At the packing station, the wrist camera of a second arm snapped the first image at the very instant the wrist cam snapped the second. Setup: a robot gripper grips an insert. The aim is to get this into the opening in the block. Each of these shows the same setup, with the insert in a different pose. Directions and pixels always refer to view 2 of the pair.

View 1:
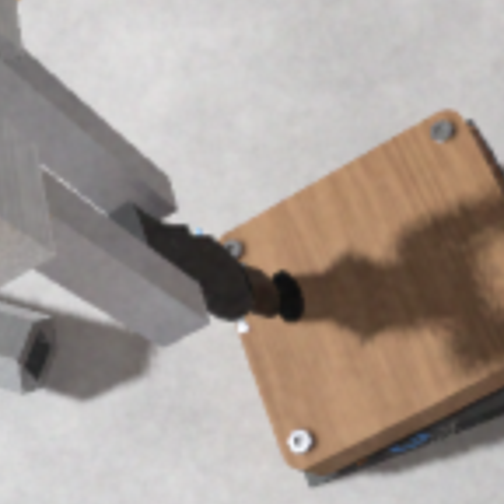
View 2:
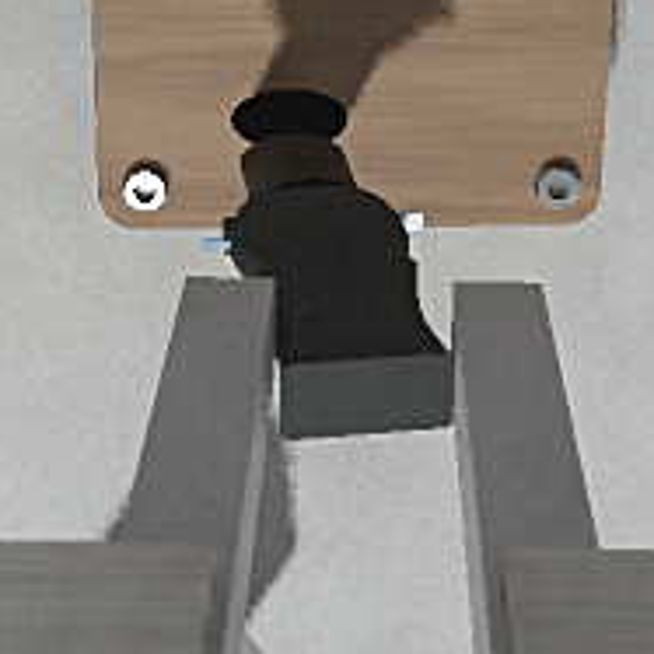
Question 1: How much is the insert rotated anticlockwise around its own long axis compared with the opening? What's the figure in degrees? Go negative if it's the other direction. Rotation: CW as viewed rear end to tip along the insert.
0
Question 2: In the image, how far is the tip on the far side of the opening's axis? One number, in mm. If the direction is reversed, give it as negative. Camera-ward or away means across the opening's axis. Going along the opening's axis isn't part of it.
+2.3
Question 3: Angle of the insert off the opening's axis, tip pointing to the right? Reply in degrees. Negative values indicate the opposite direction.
-6
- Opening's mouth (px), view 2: (289, 119)
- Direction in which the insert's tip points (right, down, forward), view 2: [-0.18, -0.36, 0.92]

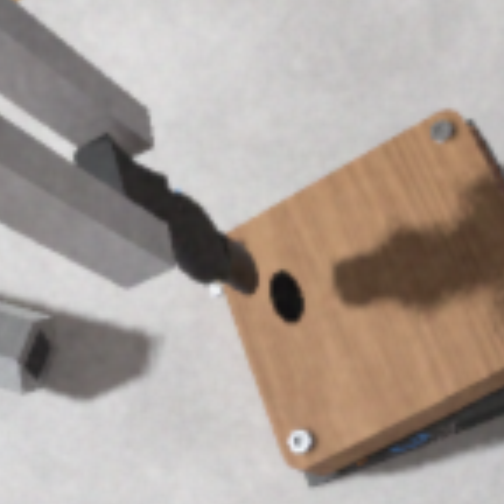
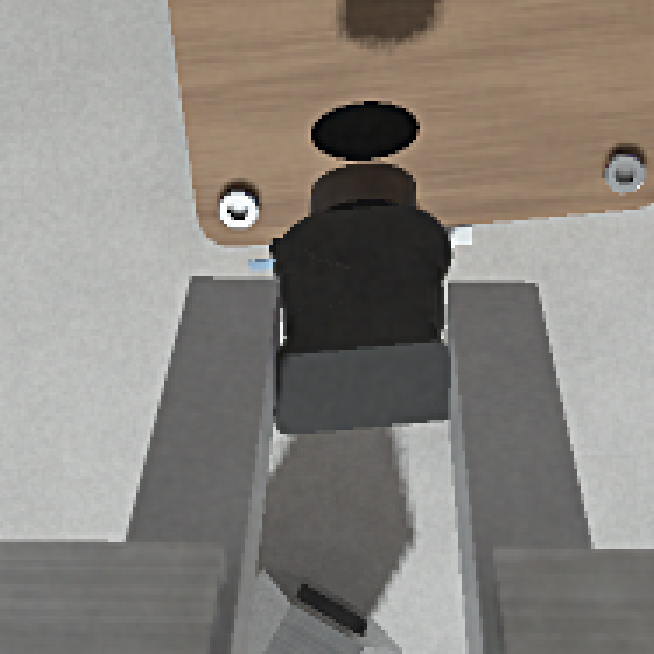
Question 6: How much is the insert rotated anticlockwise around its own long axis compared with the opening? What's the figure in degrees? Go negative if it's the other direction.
0
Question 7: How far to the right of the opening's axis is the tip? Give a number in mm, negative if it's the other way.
-0.1
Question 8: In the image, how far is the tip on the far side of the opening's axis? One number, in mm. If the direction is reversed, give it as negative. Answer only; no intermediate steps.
+0.2
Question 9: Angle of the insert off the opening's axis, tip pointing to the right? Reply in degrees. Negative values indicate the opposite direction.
0
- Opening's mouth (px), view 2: (364, 131)
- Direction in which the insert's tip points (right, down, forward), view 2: [-0.01, -0.27, 0.96]

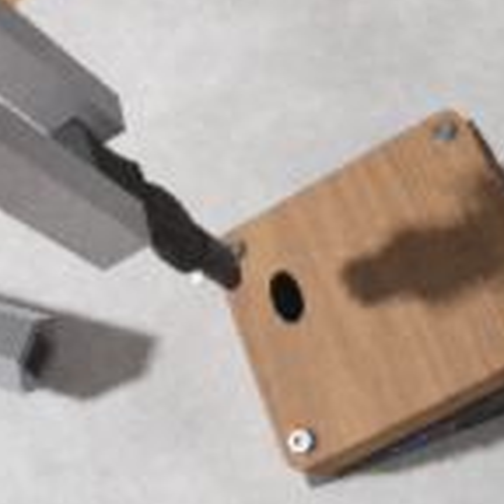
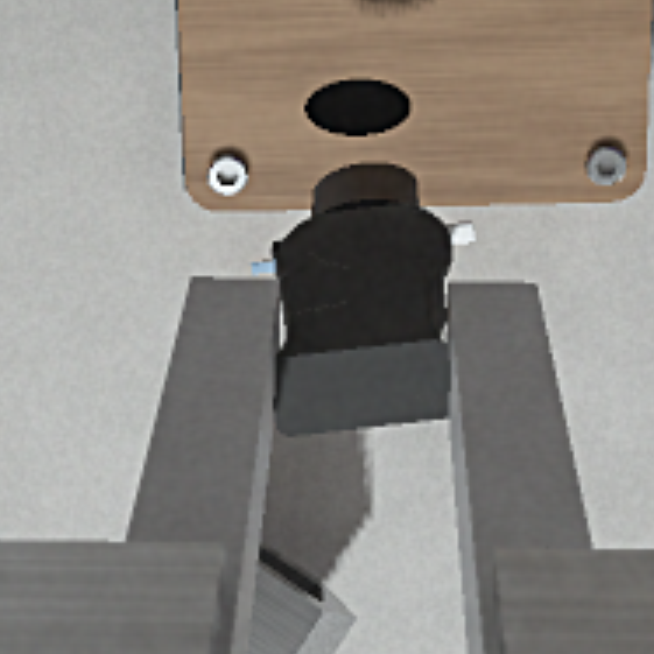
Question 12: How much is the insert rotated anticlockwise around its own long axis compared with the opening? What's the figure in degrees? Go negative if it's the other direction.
+7
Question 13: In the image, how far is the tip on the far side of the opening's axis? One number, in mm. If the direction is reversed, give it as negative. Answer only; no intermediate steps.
+1.7
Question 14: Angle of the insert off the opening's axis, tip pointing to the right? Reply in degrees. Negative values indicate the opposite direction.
+3
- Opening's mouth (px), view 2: (358, 107)
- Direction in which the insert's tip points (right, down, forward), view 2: [0.00, -0.27, 0.96]

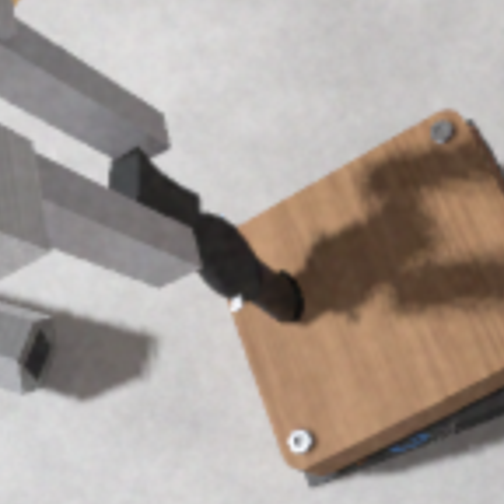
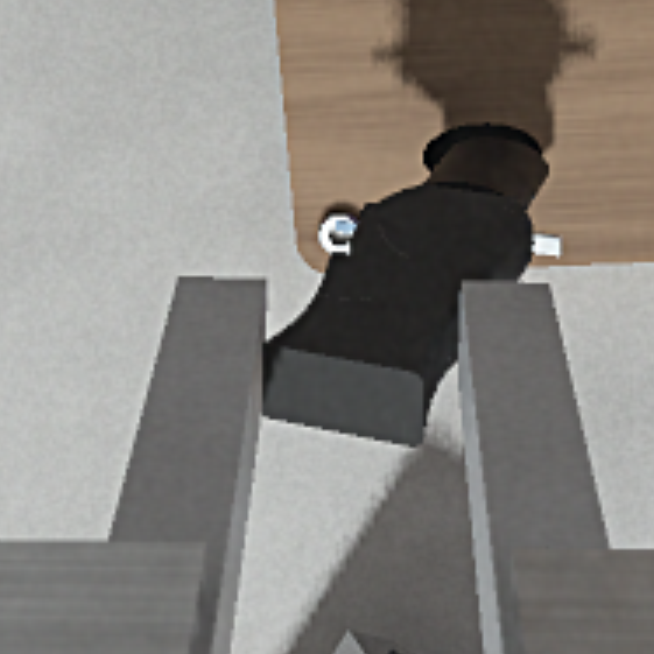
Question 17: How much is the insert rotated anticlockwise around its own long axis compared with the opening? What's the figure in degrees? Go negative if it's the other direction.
-5
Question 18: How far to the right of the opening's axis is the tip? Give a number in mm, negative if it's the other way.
+2.0
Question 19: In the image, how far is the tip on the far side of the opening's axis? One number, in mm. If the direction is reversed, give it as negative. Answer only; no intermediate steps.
-0.1
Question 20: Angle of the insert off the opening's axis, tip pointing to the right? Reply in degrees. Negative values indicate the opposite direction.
+15
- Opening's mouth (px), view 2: (482, 155)
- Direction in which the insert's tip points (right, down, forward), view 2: [0.34, -0.35, 0.87]

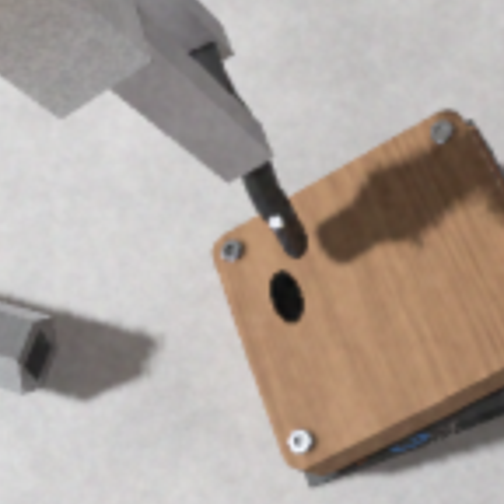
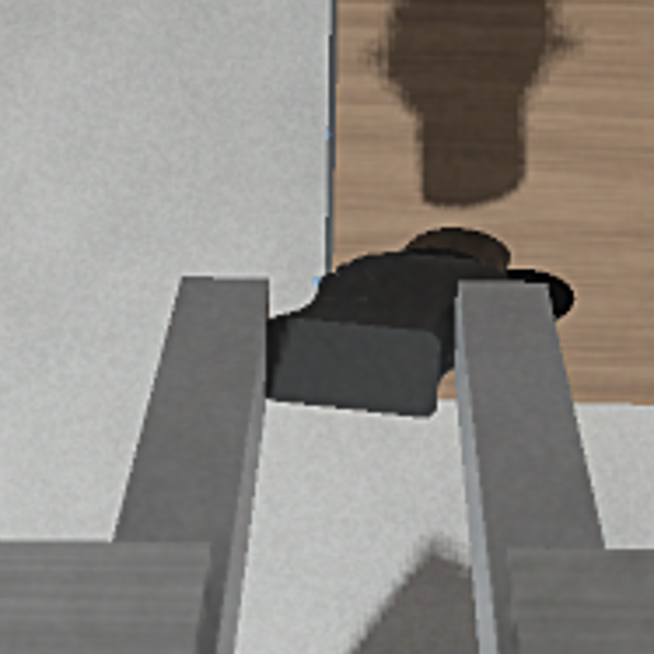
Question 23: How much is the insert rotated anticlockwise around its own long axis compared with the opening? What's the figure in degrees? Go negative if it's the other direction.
0
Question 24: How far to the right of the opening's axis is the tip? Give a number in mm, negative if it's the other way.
-6.0
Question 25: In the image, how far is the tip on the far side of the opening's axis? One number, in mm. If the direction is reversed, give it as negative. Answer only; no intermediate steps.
-10.0
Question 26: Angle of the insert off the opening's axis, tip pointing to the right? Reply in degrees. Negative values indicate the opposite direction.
+12
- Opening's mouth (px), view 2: (518, 298)
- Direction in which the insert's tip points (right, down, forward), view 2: [0.24, -0.08, 0.97]

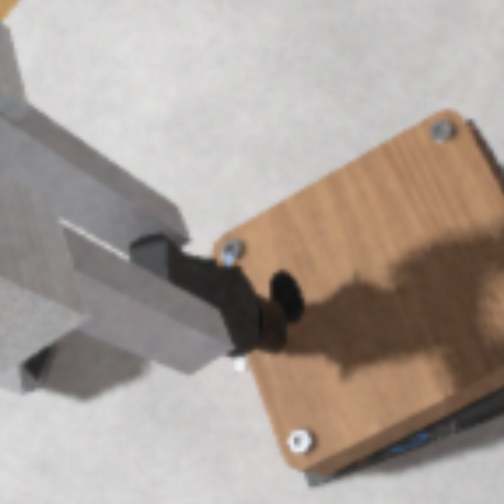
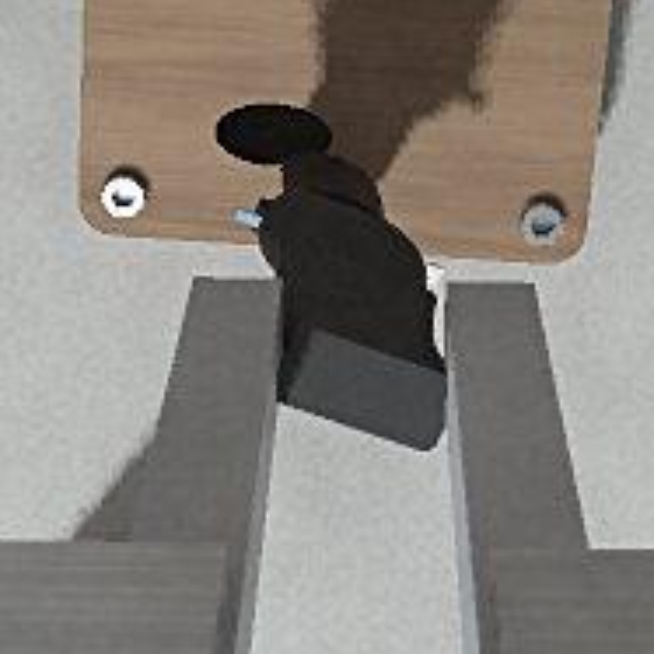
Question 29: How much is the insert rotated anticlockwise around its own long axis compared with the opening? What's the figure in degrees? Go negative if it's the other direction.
-19
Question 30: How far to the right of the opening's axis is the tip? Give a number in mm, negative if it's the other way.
+7.1
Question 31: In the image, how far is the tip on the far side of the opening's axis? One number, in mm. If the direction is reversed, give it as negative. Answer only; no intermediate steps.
+3.7
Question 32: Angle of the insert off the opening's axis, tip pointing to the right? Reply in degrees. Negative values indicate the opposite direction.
-5
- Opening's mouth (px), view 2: (273, 135)
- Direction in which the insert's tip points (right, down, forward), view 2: [-0.09, -0.29, 0.95]
